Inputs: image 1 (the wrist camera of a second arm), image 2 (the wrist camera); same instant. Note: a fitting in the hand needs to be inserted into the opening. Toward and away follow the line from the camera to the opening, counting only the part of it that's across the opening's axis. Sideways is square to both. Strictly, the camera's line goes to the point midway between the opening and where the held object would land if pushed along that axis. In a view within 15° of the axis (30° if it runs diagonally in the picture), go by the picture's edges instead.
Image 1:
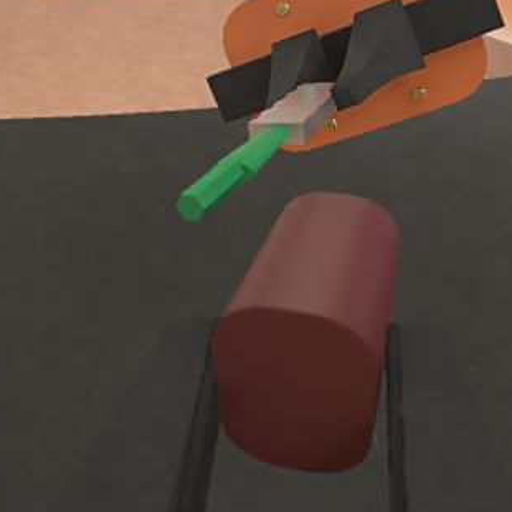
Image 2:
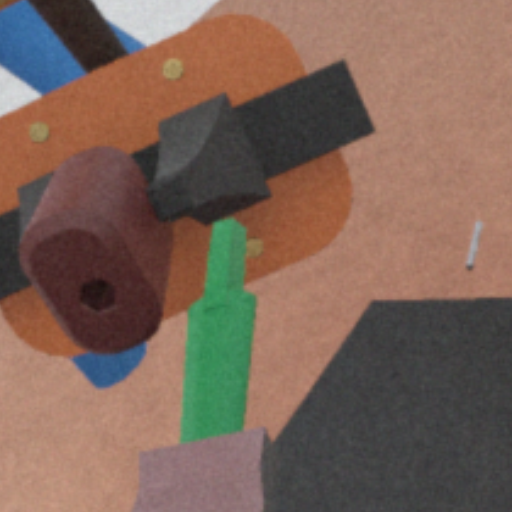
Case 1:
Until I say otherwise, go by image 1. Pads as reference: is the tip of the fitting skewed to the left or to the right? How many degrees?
left, 2°
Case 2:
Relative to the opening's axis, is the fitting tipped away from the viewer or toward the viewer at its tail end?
away
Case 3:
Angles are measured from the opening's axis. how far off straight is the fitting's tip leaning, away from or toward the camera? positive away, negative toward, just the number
-2°
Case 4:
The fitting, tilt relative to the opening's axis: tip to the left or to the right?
left
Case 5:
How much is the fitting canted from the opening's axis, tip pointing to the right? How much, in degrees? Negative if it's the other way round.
-4
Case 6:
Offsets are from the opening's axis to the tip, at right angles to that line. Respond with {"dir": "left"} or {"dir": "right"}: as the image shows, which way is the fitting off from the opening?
{"dir": "left"}
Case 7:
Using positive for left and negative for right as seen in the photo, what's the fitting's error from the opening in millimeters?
+22 mm
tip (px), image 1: (189, 208)
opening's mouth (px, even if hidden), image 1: (331, 271)
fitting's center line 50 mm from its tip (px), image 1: (291, 120)
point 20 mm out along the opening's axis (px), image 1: (353, 205)
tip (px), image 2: (228, 233)
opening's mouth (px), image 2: (98, 296)
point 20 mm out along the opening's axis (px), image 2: (75, 380)
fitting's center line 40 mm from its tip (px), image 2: (209, 459)
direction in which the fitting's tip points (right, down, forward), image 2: [0.02, -0.51, 0.86]
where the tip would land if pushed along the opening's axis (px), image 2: (229, 215)
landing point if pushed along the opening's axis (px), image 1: (175, 224)
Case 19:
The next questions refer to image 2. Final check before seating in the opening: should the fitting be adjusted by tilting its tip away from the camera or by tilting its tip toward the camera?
It should be adjusted by tilting its tip 5° away from the camera.
